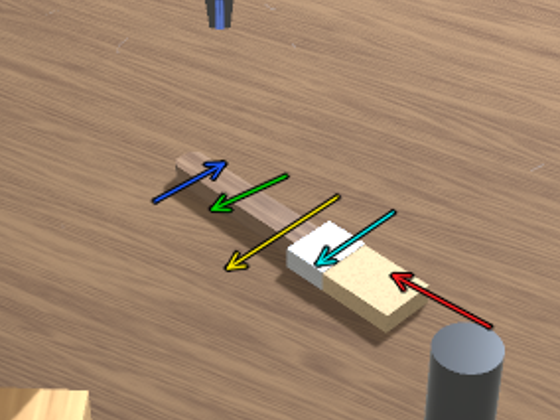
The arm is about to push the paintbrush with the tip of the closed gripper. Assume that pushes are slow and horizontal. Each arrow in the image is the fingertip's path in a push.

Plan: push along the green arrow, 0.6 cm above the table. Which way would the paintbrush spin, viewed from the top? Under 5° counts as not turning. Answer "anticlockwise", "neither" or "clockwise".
anticlockwise
